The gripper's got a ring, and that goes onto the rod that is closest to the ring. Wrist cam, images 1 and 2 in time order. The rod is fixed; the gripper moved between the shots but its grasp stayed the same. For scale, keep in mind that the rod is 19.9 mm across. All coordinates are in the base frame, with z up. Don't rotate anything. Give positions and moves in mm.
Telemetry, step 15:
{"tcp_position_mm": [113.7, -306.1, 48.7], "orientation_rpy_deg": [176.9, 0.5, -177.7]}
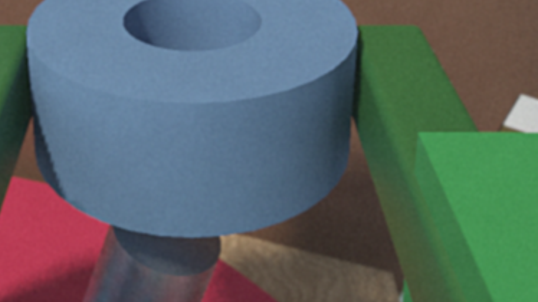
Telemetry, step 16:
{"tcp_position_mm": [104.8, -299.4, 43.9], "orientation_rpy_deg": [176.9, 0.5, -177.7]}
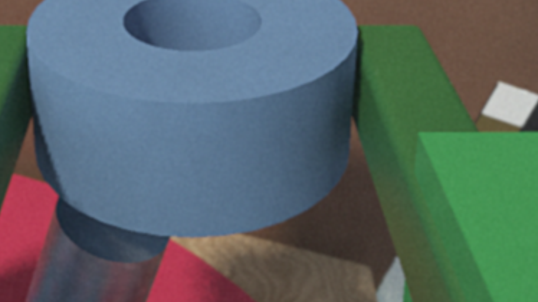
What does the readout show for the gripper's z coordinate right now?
43.9

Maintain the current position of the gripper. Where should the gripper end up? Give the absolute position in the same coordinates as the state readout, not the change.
[104.8, -299.4, 43.9]
